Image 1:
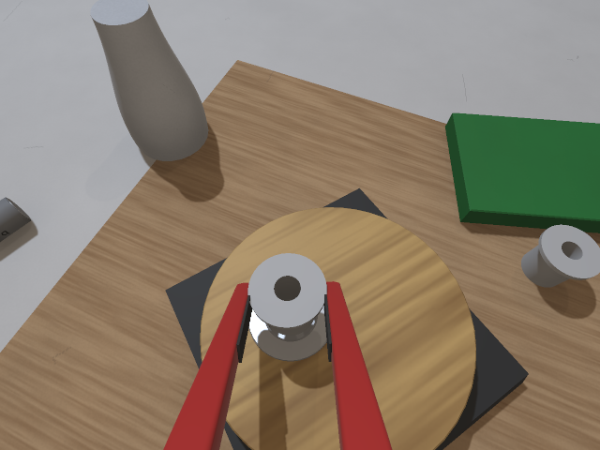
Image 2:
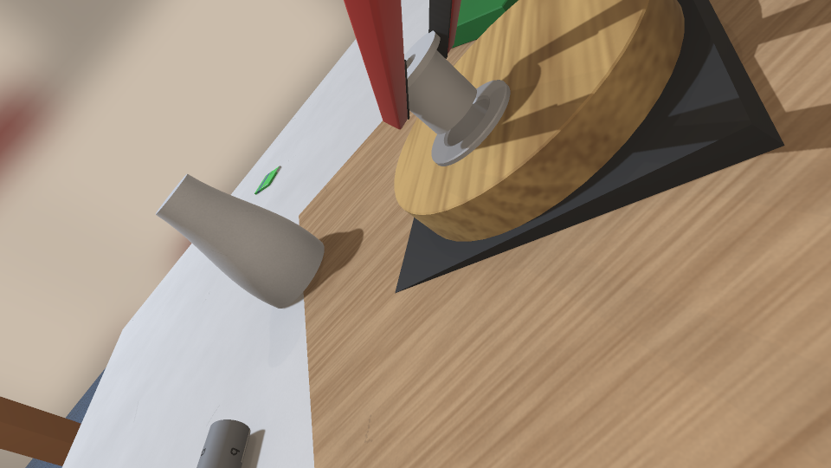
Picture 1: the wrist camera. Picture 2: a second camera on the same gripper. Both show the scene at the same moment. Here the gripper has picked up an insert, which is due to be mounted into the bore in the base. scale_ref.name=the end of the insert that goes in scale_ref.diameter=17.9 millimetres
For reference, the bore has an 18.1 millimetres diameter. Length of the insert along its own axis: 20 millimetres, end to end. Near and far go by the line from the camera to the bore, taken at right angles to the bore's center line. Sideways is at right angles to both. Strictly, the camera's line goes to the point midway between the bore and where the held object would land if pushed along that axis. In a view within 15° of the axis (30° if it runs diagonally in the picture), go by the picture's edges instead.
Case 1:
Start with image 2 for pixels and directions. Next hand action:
It's lined up and straight, so slide it straight in.
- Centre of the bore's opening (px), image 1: [291, 314]
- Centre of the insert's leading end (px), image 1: [290, 310]
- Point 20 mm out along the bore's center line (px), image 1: [288, 294]
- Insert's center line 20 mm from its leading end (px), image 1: [287, 288]
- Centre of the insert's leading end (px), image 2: [455, 110]
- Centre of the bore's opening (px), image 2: [466, 120]
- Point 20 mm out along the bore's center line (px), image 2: [418, 77]
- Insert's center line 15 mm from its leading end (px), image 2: [419, 78]
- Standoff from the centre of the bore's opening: 4.8 mm
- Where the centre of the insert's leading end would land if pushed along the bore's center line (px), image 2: [466, 120]
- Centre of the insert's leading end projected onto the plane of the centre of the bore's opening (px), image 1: [291, 314]
